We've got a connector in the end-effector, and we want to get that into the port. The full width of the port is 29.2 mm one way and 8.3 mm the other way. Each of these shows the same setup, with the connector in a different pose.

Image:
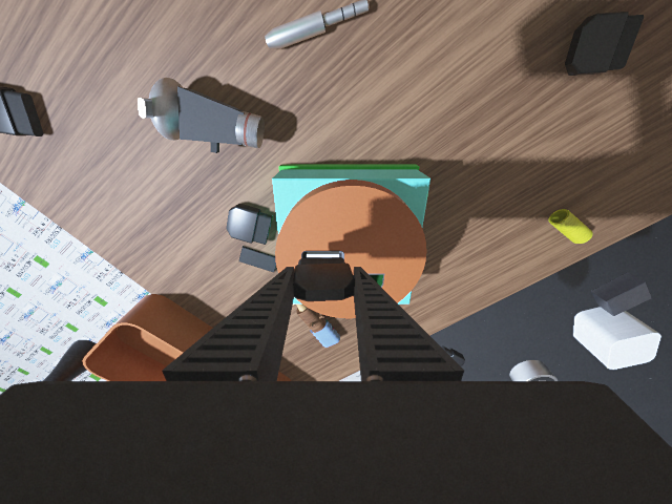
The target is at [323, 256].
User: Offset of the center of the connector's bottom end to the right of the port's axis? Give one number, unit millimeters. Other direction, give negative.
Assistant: 0
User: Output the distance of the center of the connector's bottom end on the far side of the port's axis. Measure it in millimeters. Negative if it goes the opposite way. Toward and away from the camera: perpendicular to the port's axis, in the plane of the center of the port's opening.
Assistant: -5
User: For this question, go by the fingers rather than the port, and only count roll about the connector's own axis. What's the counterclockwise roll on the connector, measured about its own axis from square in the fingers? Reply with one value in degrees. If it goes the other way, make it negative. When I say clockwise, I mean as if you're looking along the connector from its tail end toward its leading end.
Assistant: -0.9
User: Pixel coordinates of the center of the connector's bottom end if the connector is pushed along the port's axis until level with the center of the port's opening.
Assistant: [322, 249]
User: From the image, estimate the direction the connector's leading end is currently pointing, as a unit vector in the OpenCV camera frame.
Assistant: [-0.10, -0.40, 0.91]

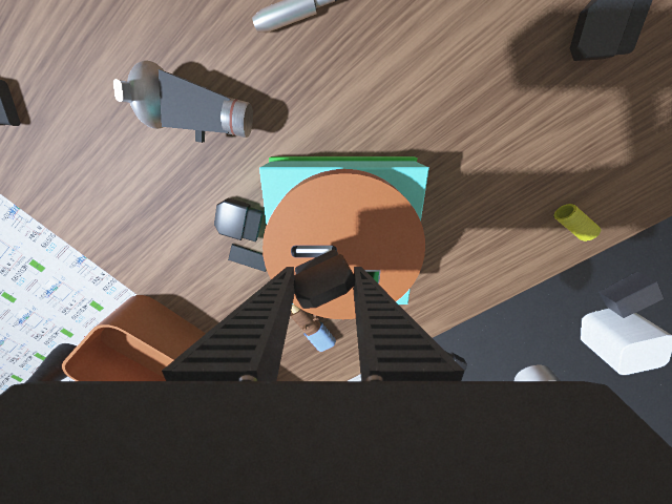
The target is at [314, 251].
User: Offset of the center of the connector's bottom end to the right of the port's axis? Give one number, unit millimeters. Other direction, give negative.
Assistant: 3
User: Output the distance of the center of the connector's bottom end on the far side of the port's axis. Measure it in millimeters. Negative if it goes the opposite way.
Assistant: 2
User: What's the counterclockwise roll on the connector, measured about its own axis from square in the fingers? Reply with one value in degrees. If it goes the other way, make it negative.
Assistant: 21.5
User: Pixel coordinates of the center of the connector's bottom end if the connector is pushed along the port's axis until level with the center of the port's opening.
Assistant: [318, 255]
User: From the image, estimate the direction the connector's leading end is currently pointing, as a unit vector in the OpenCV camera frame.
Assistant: [-0.23, -0.42, 0.88]

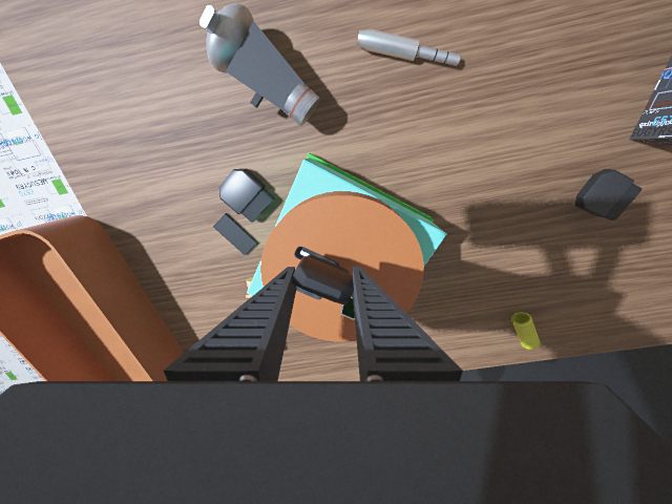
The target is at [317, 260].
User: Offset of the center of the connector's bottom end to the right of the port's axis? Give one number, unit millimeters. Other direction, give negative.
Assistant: 7
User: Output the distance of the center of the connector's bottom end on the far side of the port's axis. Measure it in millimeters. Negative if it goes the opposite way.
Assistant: 2
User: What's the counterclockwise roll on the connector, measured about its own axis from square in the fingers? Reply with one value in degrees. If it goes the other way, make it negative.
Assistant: -23.1
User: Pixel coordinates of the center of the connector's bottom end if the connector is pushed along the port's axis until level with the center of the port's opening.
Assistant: [327, 265]
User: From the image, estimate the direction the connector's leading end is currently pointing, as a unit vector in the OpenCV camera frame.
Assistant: [0.04, -0.25, 0.97]

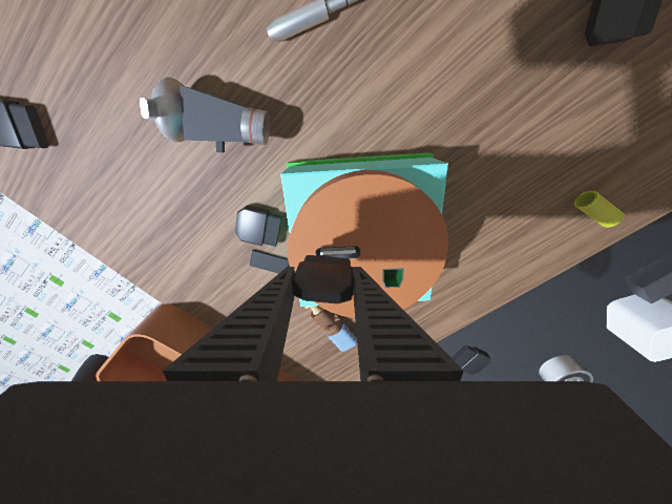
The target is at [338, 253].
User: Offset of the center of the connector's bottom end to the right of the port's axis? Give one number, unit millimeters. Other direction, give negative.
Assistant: -7
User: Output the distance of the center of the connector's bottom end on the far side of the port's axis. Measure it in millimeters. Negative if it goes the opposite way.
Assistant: 1
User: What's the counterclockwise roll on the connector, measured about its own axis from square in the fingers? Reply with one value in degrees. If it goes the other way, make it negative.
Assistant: -4.1
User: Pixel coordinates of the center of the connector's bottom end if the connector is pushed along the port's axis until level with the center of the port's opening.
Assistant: [328, 253]
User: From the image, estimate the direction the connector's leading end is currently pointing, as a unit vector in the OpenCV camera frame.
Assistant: [0.06, -0.45, 0.89]

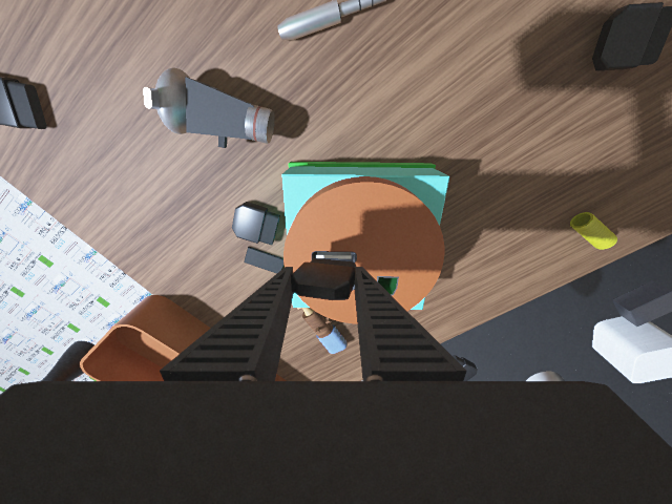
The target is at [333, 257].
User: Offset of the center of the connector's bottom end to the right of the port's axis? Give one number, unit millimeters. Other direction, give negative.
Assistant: 0
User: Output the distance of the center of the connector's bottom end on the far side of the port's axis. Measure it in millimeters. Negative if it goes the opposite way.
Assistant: 0
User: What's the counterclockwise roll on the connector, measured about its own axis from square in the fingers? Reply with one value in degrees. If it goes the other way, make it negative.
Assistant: -1.0
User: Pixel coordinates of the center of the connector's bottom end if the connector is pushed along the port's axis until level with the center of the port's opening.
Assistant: [334, 257]
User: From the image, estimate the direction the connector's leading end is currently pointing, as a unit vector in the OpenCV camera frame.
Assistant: [0.24, -0.32, 0.92]

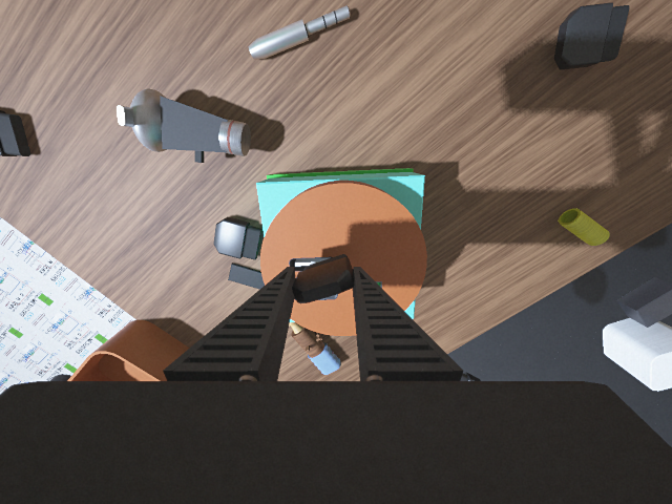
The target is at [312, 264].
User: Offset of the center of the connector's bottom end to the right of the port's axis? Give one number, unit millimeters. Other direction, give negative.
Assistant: 9
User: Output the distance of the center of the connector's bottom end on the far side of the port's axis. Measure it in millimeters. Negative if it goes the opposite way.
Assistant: -2
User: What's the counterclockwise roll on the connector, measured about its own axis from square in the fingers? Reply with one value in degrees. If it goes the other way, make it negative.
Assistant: 19.5
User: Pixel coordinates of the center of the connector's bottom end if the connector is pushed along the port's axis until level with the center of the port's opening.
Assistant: [326, 264]
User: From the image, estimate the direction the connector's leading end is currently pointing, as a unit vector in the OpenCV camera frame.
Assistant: [0.04, -0.32, 0.95]

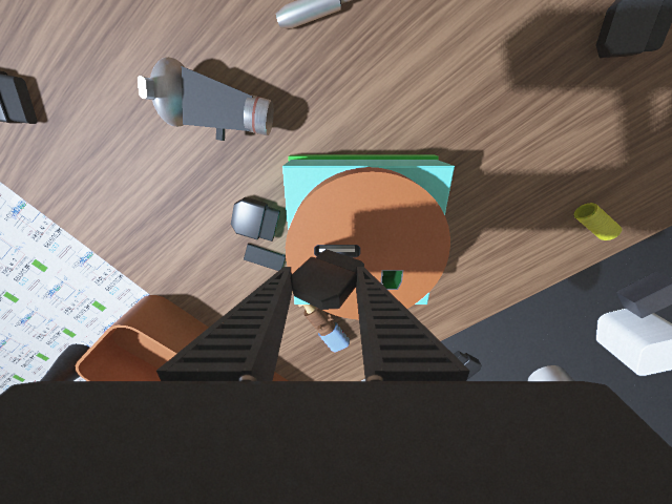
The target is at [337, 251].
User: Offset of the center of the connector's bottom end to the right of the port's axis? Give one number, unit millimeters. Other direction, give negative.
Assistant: 4
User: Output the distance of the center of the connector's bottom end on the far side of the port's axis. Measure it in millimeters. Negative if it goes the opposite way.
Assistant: 1
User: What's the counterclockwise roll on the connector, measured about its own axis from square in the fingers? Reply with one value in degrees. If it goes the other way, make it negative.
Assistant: 3.8
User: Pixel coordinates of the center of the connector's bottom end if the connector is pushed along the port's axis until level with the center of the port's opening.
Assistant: [343, 251]
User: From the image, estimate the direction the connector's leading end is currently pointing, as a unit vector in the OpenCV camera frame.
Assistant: [0.53, -0.54, 0.65]

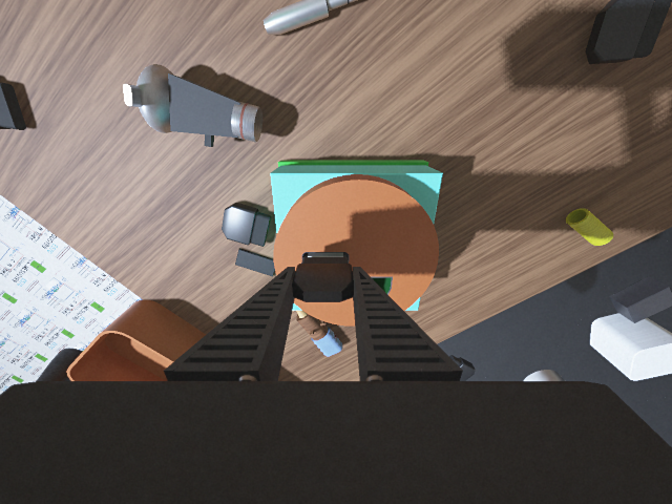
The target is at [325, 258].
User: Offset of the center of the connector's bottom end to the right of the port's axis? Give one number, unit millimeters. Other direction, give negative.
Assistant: 0
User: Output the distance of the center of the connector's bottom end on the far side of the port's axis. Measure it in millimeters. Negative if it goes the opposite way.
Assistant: 0
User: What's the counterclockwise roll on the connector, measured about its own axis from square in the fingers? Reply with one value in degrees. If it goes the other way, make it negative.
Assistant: 0.0
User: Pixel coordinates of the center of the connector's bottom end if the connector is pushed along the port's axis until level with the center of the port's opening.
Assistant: [325, 258]
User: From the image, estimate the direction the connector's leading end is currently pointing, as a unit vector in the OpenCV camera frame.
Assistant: [0.00, -0.44, 0.90]
